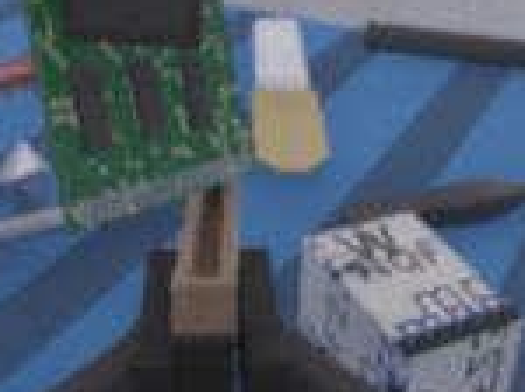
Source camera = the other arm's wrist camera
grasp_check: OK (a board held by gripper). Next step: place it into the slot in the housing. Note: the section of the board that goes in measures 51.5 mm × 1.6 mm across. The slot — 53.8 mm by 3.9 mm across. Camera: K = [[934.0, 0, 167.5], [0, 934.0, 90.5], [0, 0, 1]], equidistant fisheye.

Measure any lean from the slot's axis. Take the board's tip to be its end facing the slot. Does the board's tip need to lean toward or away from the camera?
It needs to lean away from the camera.
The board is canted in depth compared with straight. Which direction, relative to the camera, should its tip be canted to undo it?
Away from the camera
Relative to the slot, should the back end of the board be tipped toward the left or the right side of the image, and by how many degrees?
Toward the right side, 10 degrees
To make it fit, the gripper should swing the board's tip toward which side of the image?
Left
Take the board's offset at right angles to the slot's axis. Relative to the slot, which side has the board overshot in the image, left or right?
Left
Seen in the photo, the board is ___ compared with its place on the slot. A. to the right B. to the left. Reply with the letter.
B
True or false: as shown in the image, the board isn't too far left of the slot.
False
